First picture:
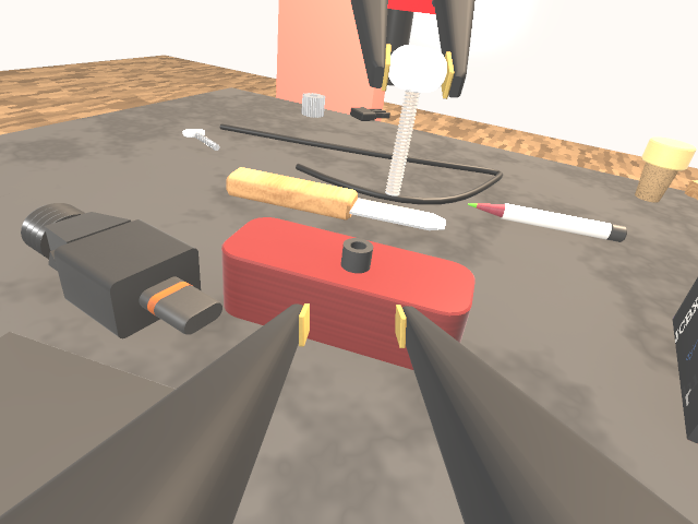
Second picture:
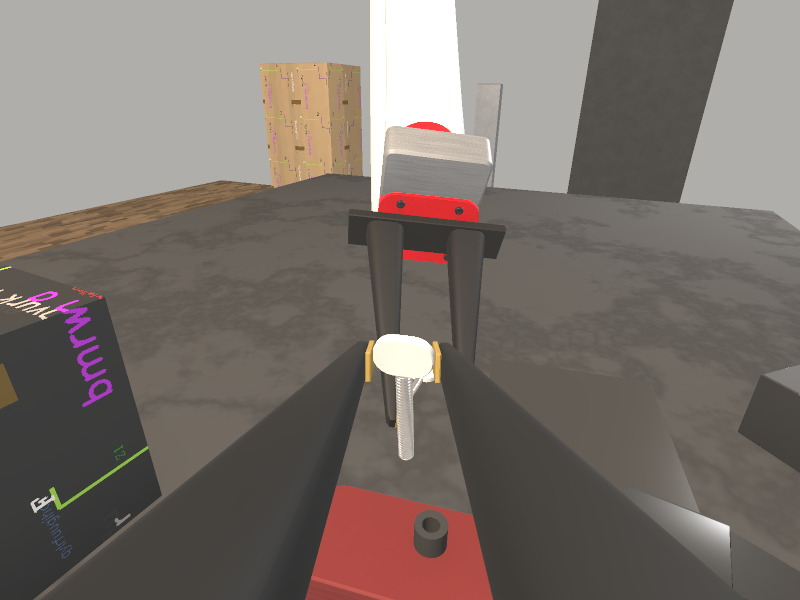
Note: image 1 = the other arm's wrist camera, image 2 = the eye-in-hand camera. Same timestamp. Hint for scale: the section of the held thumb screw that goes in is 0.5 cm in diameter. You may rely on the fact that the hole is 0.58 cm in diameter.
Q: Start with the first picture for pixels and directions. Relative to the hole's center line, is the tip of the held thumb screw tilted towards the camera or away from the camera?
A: towards
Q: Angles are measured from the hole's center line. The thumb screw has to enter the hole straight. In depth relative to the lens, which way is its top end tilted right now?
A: Away from the lens
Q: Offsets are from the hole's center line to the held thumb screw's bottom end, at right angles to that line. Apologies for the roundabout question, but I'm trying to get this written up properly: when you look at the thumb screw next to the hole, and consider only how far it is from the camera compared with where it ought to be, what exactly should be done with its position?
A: Move it farther from the camera
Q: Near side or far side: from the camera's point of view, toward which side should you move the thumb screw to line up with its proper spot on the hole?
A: Far side
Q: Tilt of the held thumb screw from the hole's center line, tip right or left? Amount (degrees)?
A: 2° left
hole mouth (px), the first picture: (358, 245)
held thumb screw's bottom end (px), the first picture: (392, 193)
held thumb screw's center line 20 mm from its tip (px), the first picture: (404, 132)
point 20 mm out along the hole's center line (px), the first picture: (365, 194)
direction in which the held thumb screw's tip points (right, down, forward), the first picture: [-0.15, 0.89, 0.44]
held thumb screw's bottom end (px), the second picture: (406, 454)
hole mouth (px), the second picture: (431, 524)
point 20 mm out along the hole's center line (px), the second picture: (433, 478)
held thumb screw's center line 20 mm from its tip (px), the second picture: (404, 406)
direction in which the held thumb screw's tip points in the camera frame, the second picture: [0.03, 0.87, 0.49]
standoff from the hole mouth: 23.8 mm
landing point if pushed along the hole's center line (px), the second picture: (405, 508)
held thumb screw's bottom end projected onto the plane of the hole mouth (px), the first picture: (381, 256)
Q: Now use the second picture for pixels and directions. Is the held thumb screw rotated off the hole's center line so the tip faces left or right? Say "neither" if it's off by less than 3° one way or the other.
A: neither
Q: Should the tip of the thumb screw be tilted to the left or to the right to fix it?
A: The tip should be tilted to the left.
